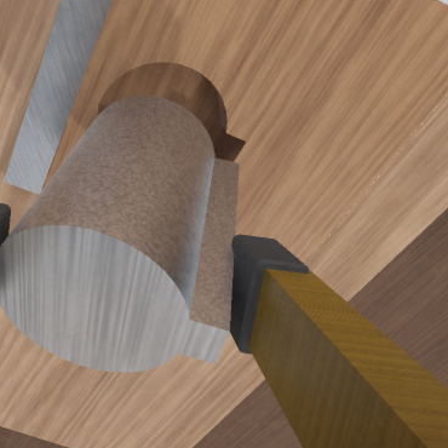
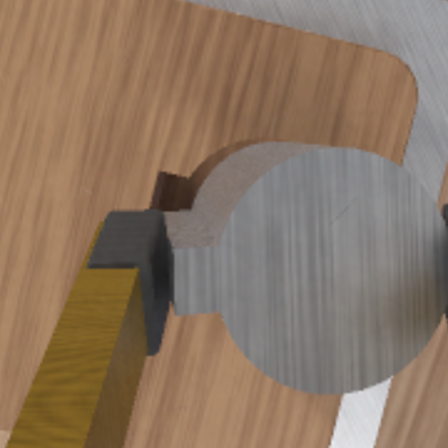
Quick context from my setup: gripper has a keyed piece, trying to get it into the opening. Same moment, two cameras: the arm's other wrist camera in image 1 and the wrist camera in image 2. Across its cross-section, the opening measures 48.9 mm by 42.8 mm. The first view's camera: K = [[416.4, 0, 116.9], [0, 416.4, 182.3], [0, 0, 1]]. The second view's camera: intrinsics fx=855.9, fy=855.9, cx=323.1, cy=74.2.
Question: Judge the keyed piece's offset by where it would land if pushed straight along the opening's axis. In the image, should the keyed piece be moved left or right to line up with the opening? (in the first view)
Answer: Right
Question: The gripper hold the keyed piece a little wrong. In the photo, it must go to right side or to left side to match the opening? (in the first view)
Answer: Right side
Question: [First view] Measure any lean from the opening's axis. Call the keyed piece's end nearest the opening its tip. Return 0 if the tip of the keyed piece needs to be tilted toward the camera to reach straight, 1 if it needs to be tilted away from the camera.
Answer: 1
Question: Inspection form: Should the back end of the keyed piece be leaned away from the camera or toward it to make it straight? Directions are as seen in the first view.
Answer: The back end should be leaned 3° toward the camera.
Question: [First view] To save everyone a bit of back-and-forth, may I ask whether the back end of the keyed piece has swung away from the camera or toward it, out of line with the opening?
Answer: Away
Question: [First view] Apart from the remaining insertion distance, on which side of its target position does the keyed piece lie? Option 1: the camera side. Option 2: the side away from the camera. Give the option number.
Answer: 2
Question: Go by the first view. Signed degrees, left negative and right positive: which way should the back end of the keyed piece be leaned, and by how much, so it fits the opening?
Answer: +13°
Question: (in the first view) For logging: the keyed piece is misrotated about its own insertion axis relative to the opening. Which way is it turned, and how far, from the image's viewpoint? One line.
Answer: counterclockwise 15 degrees
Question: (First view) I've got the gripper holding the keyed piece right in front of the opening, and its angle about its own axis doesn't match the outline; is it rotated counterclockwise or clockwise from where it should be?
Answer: It's rotated 15° counterclockwise from where it should be.
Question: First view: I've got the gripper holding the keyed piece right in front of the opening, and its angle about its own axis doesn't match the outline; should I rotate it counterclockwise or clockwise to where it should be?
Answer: Rotate it 15° clockwise.
